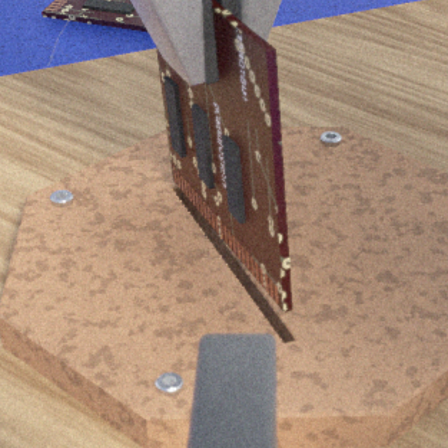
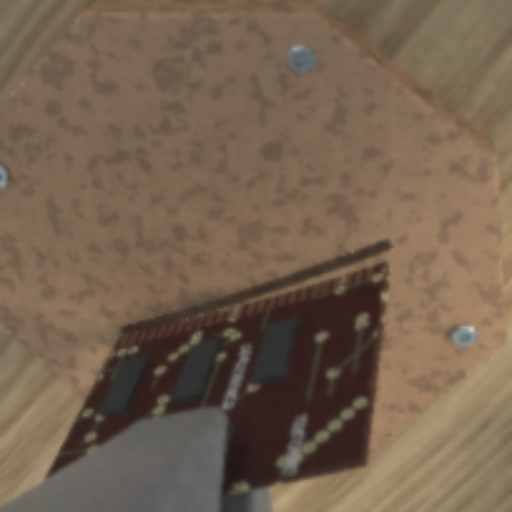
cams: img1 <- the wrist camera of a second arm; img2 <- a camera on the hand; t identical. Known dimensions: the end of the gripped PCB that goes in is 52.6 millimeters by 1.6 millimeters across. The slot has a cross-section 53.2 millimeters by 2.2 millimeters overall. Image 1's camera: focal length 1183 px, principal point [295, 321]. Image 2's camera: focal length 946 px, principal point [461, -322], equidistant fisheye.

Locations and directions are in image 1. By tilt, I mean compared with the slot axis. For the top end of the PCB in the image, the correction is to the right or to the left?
right
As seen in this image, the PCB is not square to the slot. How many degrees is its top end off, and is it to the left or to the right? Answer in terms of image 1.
4 degrees, to the left
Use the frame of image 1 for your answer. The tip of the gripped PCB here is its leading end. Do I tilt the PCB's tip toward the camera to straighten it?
No.
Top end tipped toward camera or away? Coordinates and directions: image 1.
away
